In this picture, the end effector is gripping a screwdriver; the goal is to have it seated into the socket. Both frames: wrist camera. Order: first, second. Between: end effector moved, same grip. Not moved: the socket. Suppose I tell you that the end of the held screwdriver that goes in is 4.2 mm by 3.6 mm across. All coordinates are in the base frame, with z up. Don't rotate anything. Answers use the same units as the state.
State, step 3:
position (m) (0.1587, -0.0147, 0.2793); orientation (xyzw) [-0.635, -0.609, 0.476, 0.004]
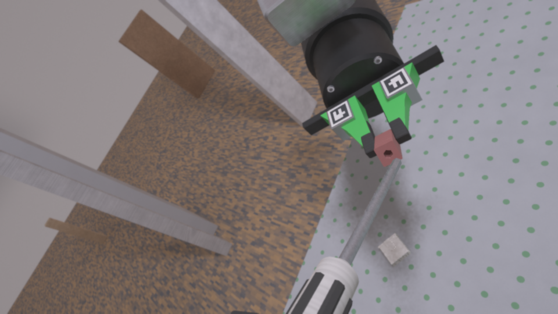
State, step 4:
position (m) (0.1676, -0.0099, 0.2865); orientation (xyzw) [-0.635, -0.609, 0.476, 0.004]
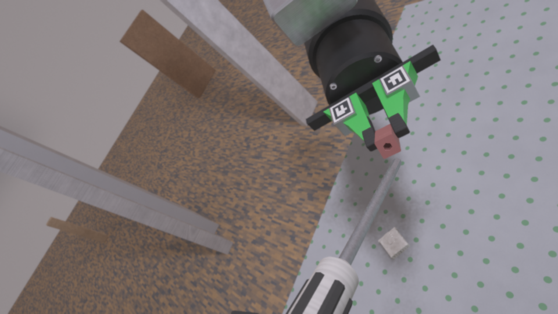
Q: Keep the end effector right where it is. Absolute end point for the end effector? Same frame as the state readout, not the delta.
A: (0.1676, -0.0099, 0.2865)
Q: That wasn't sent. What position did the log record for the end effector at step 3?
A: (0.1587, -0.0147, 0.2793)
